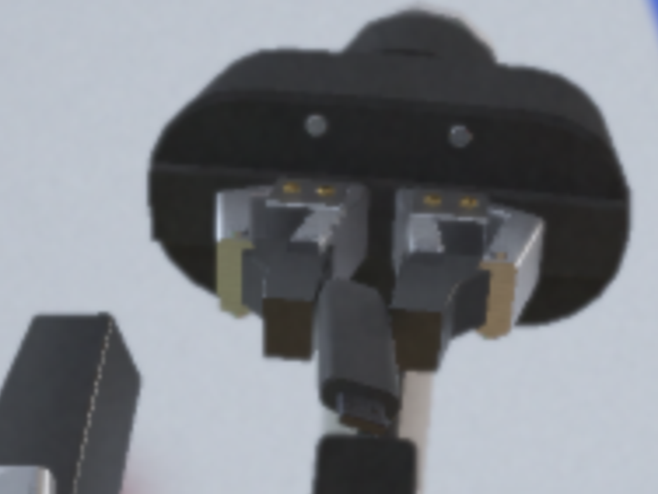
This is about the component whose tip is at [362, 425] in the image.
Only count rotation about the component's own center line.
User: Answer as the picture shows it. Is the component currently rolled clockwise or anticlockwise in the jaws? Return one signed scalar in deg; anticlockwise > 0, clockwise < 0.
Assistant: -19

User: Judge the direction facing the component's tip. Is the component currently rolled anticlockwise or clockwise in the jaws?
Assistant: clockwise

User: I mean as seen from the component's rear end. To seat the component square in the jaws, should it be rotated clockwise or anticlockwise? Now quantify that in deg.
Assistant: 19° clockwise
